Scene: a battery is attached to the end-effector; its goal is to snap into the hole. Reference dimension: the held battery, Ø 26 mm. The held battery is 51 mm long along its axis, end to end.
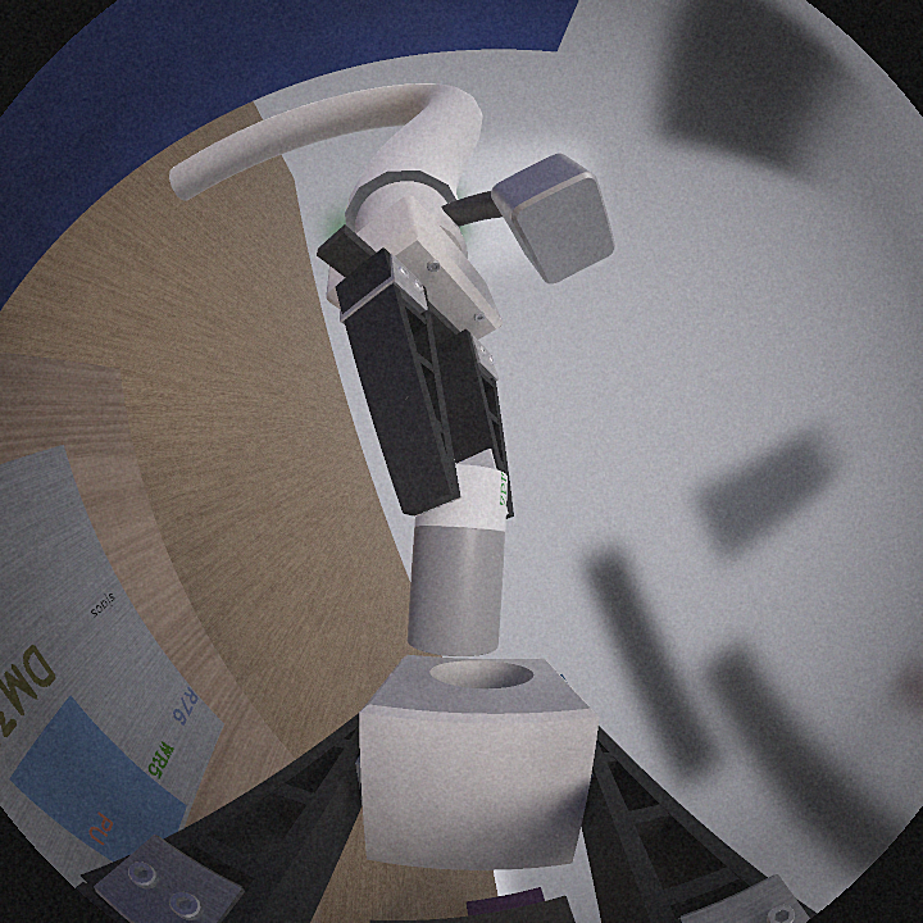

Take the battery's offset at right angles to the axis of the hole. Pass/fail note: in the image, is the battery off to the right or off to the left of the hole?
Off to the left

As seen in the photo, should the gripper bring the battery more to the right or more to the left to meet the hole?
It should bring it more to the right.

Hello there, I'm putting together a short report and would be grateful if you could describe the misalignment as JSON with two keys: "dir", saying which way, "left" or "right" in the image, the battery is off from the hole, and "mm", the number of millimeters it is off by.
{"dir": "left", "mm": 8.4}

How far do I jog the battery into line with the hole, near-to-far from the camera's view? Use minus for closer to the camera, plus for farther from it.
-6.6 mm

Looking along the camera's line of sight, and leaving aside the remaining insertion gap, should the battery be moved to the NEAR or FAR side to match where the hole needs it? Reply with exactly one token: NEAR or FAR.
NEAR

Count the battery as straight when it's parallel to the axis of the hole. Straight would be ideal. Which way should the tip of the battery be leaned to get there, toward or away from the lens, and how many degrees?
Toward the lens, 3°

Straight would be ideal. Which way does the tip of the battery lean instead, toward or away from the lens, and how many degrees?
Away from the lens, 3°
